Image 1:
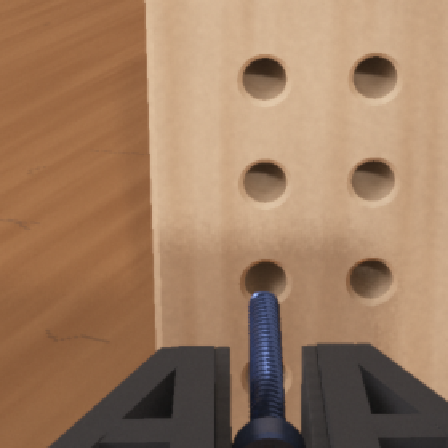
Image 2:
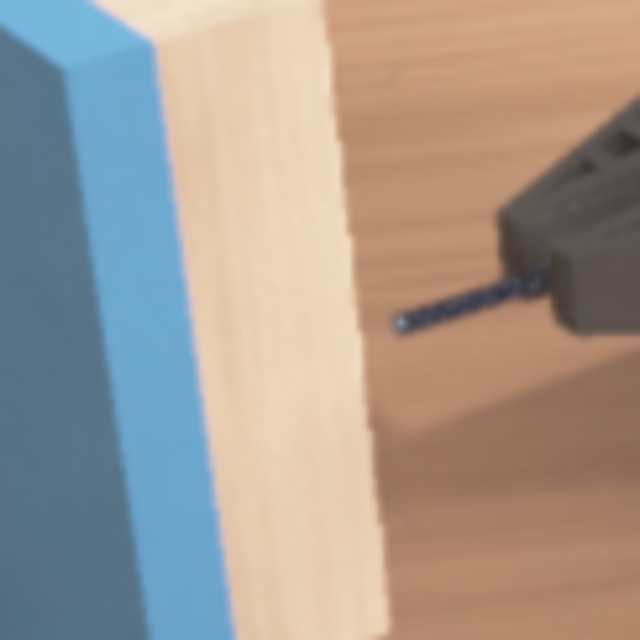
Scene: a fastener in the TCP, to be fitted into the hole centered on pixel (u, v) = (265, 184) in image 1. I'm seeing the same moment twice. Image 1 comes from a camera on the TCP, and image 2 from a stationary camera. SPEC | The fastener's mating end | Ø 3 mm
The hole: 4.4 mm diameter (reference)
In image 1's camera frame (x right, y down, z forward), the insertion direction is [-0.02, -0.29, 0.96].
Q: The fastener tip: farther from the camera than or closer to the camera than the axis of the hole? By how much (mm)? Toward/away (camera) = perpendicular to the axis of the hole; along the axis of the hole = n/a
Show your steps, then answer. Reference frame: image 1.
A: Image 1: leading end at (263, 304), hole at (265, 184)
Image 2: leading end at (396, 326), hole at (309, 287)
Let g be the gap along the axis, d the offset away from image 1's camera, and s the offset to the right in image 1
s ≈ -1.0 mm
In image 1 it looks 11.1 mm out along the axis: 0.37 g + 0.93 d + 0.01 s = 11.1
In image 2 it looks 7.9 mm out along the axis: 0.92 g - 0.21 d - 0.34 s = 7.9
Solving: g = 10.0 mm, d = 8.0 mm
Answer: 8.0 mm farther

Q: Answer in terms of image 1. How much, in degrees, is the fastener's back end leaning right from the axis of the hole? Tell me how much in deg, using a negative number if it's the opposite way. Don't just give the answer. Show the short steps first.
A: Leading end at (263, 304)
20 mm back along its center line: (267, 420)
If it were straight, that would be at (271, 417)
The difference has a component of 4.2 px left
At about 12.54 px/mm, that's 4.2 / 12.54 = 0.3 mm
Its back end leans asin(0.3 / 20) = 1° that way, so its leading end points right
Answer: -1
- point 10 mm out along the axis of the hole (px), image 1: (268, 224)
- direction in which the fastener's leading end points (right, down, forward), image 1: [0.00, -0.30, 0.95]
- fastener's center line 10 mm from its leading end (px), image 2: (471, 302)
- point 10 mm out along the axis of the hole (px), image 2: (386, 262)
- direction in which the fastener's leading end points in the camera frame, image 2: [-0.85, 0.33, -0.41]
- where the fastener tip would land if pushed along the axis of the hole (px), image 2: (319, 353)
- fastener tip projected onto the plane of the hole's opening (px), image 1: (260, 258)
